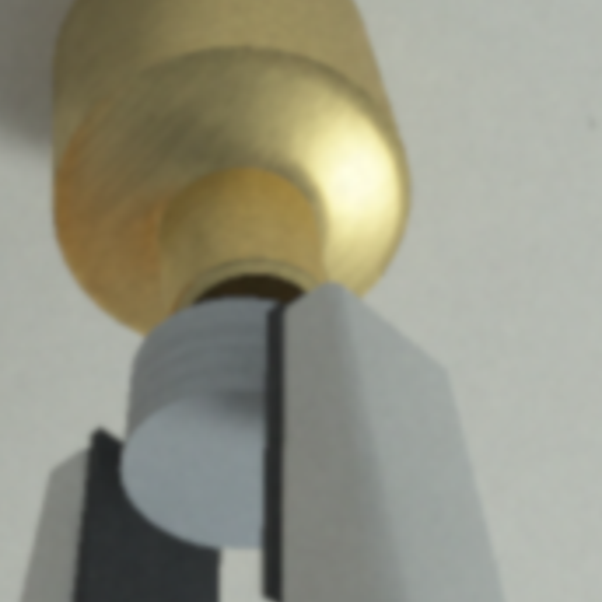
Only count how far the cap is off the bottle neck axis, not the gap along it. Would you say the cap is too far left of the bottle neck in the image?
Yes
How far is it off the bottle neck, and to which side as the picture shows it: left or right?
1.6 mm to the left
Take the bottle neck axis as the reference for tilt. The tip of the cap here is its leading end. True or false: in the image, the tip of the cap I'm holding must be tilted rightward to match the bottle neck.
False
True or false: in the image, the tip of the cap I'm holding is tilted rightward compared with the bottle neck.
True
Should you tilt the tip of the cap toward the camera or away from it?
away
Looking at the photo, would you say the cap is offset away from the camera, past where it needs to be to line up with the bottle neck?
No
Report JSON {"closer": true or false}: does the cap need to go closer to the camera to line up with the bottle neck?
{"closer": false}
